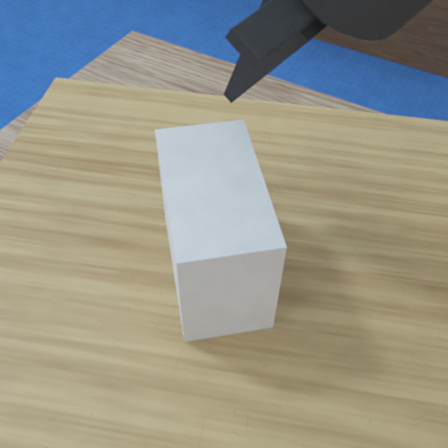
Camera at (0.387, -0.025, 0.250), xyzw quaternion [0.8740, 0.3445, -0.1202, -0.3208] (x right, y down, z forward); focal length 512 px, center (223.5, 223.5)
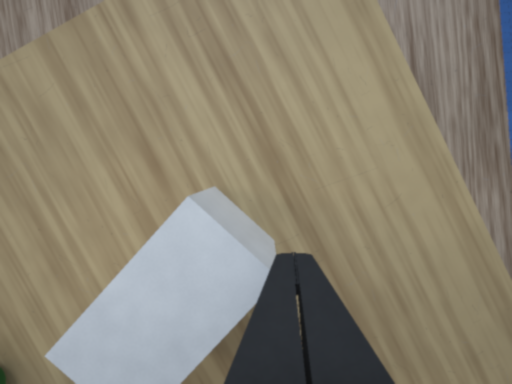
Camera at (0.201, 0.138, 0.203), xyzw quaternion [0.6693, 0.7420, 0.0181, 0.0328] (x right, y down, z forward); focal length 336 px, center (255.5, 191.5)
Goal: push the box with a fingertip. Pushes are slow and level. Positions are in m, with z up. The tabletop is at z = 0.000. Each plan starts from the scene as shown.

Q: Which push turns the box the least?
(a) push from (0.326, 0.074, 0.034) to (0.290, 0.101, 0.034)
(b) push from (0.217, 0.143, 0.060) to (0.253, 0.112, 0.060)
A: (b)
